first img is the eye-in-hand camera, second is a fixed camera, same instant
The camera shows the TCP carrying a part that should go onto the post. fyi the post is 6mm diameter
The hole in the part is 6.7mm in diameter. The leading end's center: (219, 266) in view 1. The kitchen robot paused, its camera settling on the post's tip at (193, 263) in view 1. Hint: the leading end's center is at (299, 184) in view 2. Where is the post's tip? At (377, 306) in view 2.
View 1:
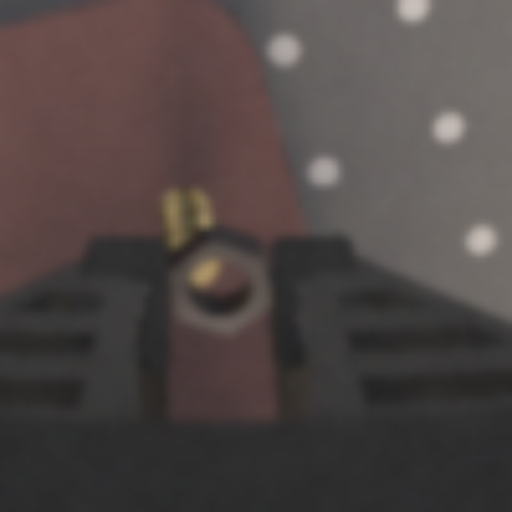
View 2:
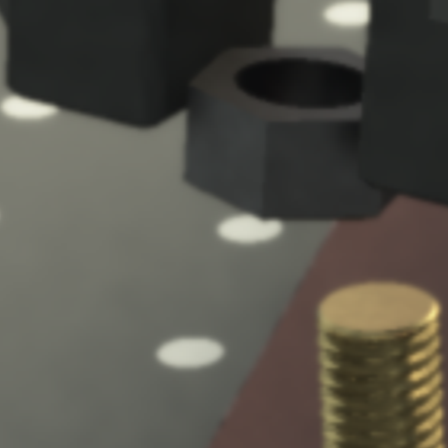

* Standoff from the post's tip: 7.1 mm
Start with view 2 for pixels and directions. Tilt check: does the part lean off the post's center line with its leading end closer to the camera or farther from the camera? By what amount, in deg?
Closer, 2 degrees
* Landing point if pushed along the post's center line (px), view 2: (306, 320)
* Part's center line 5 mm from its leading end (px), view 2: (305, 85)
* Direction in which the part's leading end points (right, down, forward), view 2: [-0.11, 0.91, 0.40]
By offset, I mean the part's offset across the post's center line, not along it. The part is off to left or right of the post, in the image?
Left
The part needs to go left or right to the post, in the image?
Right
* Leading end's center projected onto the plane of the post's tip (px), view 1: (214, 240)
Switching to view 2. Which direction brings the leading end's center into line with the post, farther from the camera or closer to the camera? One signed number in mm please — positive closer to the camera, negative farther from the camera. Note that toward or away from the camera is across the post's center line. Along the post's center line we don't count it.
-1.2
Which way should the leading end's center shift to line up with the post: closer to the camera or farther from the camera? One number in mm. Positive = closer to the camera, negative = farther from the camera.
-1.2
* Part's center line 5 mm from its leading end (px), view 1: (220, 289)
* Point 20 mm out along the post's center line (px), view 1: (206, 346)
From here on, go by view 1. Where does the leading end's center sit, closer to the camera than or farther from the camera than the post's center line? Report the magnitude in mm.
Closer, 2.4 mm
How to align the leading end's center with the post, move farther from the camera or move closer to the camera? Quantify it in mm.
Farther, 2.4 mm
